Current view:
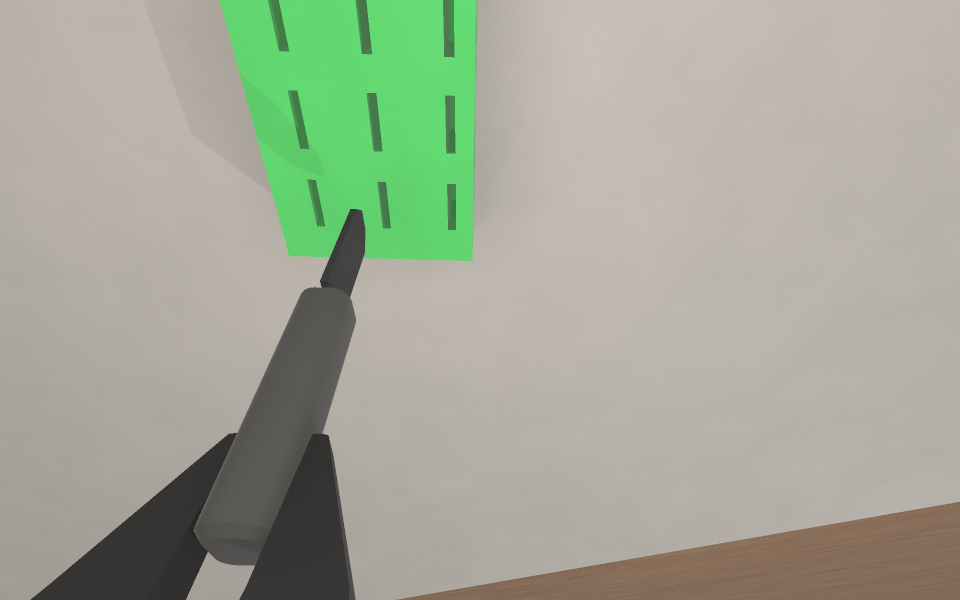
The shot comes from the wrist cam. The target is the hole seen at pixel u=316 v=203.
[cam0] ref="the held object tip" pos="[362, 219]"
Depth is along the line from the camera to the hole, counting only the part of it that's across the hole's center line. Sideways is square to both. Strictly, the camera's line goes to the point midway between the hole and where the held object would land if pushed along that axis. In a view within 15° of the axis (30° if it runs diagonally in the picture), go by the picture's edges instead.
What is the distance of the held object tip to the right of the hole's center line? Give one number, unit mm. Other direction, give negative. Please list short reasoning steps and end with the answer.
Tip at [362, 219], hole at [316, 203]
Gap along the axis ≈ 11.7 mm
Pushed straight in, it lands at [368, 206]
Its miss has a component of 46.7 px right
Scale that way ≈ 2.72 px/mm
Offset = 46.7 / 2.72 = 17.2 mm
Answer: 17.2

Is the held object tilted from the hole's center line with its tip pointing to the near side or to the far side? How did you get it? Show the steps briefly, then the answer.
If it were straight, the held object would be seen about 31° from end-on
It's seen about 35° from end-on
Its rear end leans 35 - 31 = 4° to the far side, so its tip points to the near side
Answer: Near side

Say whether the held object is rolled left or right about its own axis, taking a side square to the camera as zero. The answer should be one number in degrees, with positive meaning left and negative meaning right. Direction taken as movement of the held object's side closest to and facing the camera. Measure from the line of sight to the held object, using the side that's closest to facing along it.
26

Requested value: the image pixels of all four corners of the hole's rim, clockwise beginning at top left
[306, 179], [315, 179], [325, 226], [317, 226]

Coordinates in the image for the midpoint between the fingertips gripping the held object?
[283, 440]

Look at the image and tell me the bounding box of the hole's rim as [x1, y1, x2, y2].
[306, 179, 325, 226]

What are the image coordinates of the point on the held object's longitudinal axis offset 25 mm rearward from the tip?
[347, 259]

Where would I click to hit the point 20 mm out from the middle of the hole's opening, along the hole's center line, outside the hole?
[300, 228]
